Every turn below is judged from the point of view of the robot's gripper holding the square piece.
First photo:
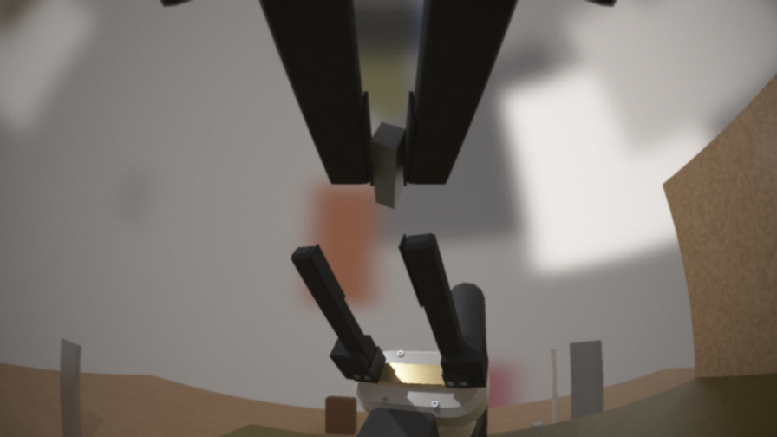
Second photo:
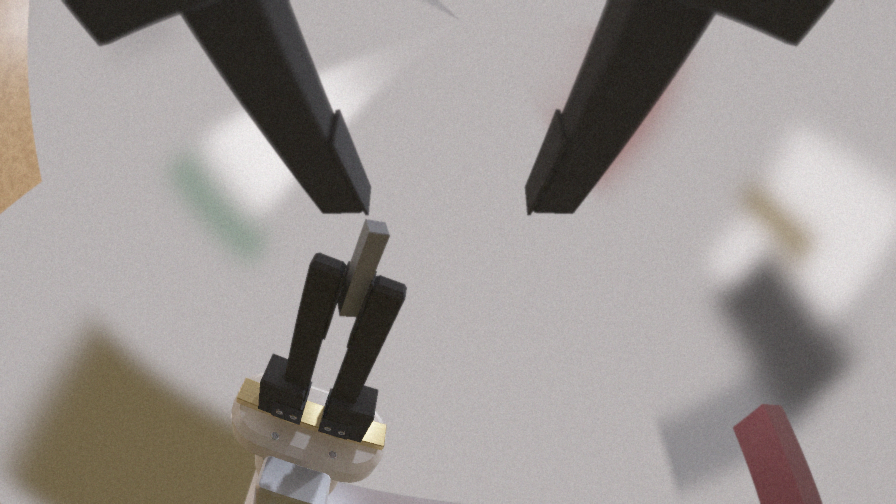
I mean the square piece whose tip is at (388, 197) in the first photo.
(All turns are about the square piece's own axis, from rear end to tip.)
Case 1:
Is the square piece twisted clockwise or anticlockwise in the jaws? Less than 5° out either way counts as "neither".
Clockwise
